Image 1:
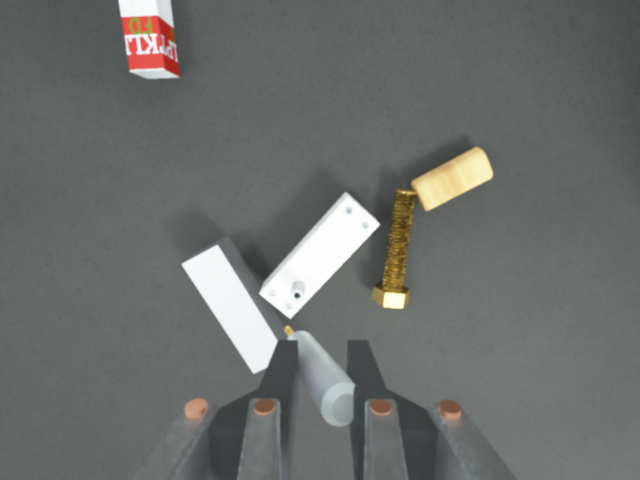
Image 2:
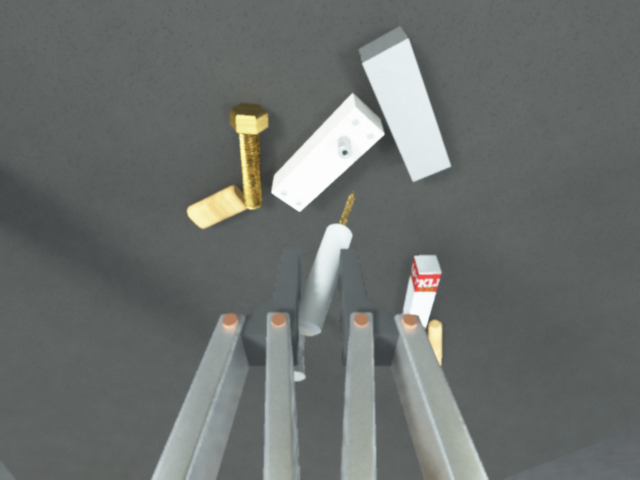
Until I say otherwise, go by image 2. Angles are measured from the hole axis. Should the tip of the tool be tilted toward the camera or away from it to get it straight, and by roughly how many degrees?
Away from the camera, 8°
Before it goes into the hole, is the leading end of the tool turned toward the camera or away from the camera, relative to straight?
toward
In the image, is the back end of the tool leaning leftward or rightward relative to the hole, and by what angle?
Leftward, 19°
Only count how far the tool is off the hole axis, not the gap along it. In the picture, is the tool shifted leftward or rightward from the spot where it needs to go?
It's shifted rightward.
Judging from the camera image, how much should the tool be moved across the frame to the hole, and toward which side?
2.4 mm toward the left
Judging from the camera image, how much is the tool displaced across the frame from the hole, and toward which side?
2.4 mm toward the right
